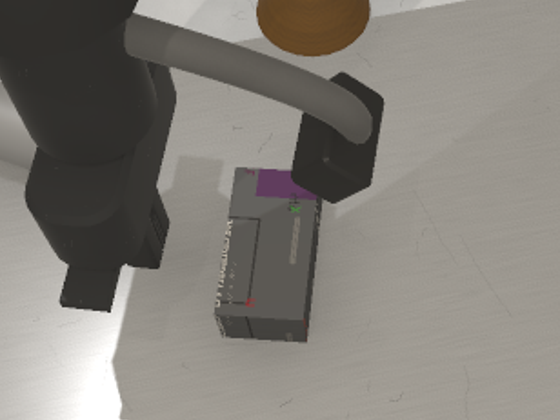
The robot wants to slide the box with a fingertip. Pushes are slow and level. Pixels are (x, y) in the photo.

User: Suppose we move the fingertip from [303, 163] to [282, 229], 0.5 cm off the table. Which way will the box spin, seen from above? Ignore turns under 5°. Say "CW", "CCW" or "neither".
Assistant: neither

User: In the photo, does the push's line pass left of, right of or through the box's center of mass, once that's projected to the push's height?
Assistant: Through it

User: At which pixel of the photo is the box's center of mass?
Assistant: [270, 254]

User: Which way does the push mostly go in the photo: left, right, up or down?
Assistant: down
